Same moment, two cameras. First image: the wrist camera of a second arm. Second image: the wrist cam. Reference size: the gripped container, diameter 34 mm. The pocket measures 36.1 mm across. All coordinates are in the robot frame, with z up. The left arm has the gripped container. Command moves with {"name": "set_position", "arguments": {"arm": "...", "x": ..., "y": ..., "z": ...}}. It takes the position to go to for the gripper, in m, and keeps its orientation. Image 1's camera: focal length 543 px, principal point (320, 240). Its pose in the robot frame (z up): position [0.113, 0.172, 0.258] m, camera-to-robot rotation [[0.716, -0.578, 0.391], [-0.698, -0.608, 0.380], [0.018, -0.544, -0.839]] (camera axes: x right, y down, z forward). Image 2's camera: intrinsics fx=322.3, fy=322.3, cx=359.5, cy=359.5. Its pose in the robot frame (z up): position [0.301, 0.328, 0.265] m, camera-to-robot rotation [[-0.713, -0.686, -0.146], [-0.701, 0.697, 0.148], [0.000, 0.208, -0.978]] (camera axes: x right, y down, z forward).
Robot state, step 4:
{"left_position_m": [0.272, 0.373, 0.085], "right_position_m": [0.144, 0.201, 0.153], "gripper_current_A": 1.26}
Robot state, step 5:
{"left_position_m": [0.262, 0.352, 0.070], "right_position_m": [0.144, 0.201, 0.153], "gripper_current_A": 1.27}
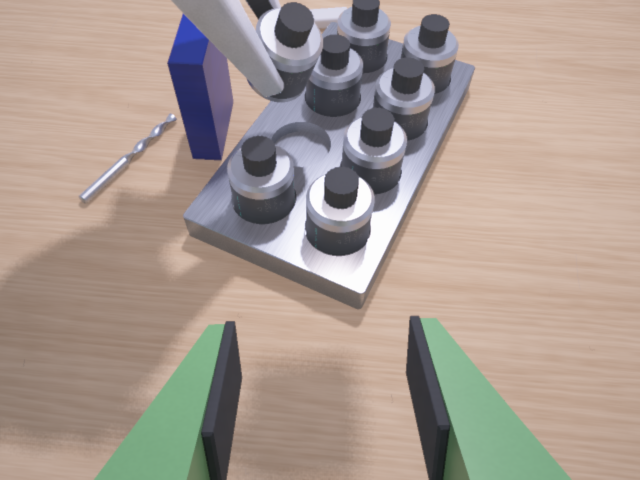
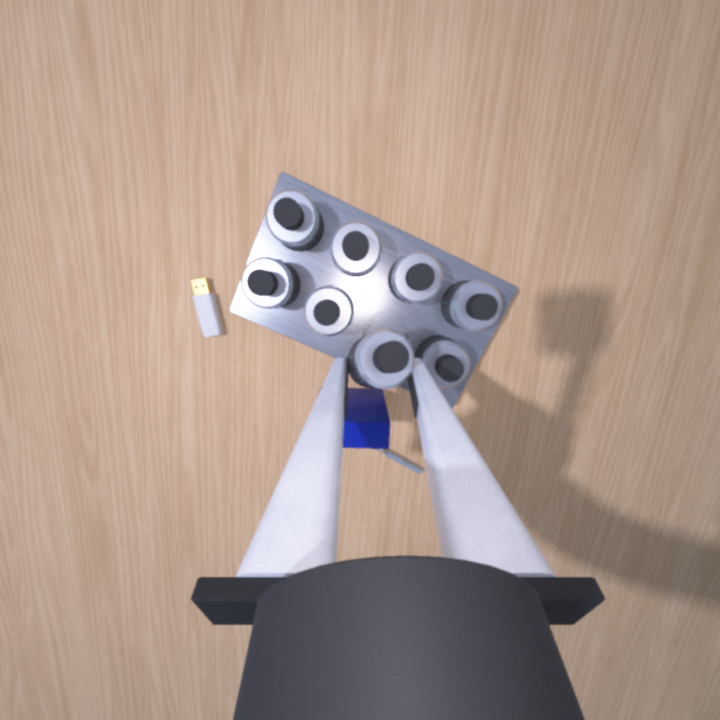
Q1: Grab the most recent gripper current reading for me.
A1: 1.27 A
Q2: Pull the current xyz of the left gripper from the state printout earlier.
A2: [0.262, 0.352, 0.070]
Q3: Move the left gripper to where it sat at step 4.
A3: {"name": "set_position", "arguments": {"arm": "left", "x": 0.272, "y": 0.373, "z": 0.085}}
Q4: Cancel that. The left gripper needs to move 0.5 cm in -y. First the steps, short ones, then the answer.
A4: Now at [0.262, 0.352, 0.070]
Move by [0.000, -0.005, 0.000]
x: 0.262 + 0.000 = 0.262
y: 0.352 - 0.005 = 0.347
z: 0.070 + 0.000 = 0.070
Final answer: {"name": "set_position", "arguments": {"arm": "left", "x": 0.262, "y": 0.347, "z": 0.070}}
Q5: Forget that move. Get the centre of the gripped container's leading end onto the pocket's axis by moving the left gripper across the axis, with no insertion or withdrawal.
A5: {"name": "set_position", "arguments": {"arm": "left", "x": 0.263, "y": 0.333, "z": 0.070}}
